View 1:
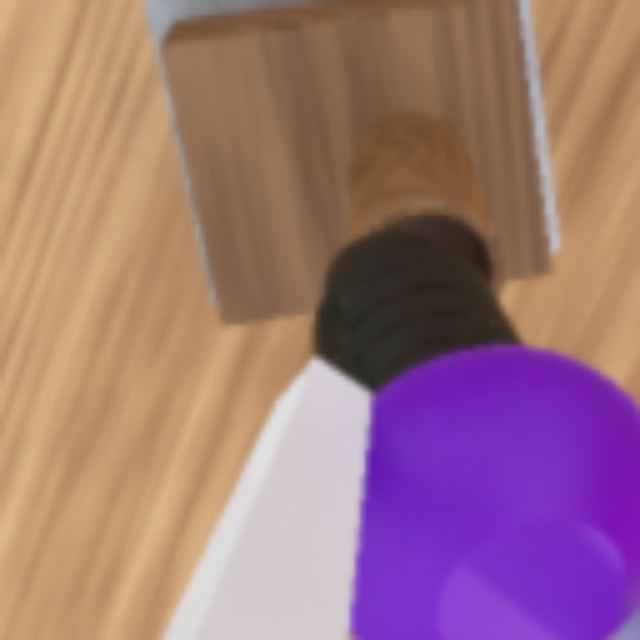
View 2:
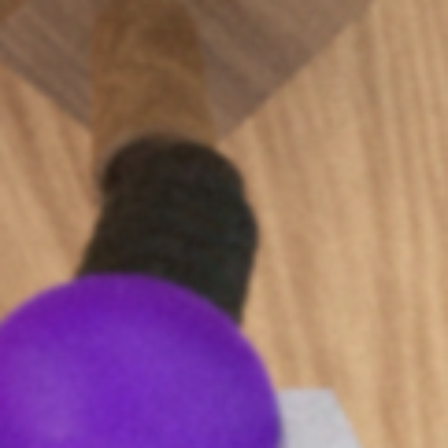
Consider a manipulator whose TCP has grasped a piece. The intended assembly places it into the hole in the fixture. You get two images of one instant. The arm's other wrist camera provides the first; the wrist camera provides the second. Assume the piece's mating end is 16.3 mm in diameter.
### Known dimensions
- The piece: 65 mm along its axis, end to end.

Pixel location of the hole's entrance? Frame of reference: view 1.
(429, 274)
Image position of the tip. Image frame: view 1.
(385, 285)
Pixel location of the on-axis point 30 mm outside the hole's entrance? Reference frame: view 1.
(445, 359)
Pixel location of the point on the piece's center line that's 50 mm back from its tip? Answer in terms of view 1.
(489, 507)
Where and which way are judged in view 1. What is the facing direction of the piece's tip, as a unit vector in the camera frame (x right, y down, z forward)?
[-0.32, -0.49, 0.81]
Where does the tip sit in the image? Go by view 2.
(192, 188)
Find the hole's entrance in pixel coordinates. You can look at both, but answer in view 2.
(156, 185)
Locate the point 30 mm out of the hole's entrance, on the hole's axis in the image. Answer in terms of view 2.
(165, 301)
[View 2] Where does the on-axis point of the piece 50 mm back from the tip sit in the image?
(125, 407)
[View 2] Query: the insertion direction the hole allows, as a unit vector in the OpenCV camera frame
[-0.07, -0.59, 0.80]
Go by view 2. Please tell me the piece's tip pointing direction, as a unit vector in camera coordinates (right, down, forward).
[0.15, -0.59, 0.80]
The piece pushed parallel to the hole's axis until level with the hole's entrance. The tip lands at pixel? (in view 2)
(189, 166)
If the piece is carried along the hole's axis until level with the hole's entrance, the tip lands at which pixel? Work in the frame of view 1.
(384, 270)
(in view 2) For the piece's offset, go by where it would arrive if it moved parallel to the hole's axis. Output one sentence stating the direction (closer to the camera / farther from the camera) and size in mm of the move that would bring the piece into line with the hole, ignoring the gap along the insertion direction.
Move it 2.7 mm farther from the camera.
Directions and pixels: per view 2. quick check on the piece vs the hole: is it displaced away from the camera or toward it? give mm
toward the camera, 2.7 mm
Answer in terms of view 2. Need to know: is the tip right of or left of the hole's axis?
Right
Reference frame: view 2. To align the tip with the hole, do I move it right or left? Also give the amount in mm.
Left, 5.3 mm
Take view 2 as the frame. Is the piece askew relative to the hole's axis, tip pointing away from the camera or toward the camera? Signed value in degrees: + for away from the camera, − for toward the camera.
1
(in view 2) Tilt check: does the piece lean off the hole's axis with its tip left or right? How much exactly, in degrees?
Right, 12 deg
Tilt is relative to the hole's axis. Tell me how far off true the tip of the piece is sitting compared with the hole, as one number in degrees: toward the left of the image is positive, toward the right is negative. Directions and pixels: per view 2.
-12°
